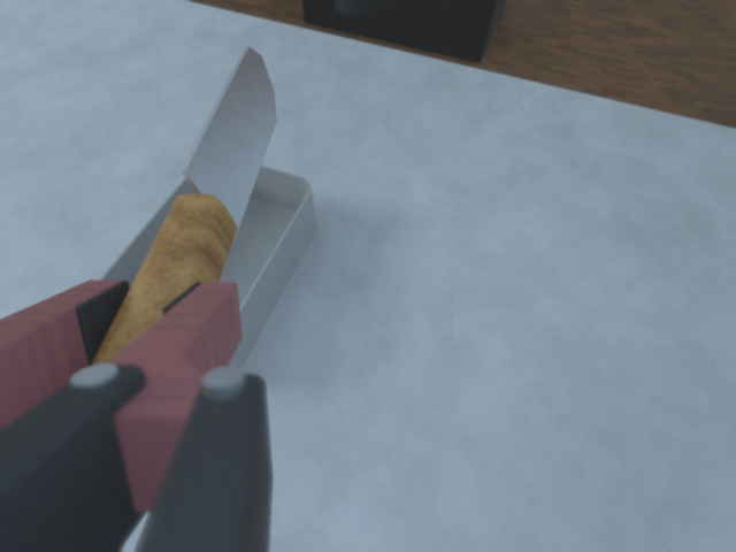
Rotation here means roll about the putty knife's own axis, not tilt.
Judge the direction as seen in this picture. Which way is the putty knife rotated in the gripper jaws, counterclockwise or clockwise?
counterclockwise
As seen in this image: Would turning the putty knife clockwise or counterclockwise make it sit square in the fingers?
clockwise
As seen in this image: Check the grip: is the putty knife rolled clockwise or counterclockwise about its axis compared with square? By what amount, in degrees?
counterclockwise, 9°
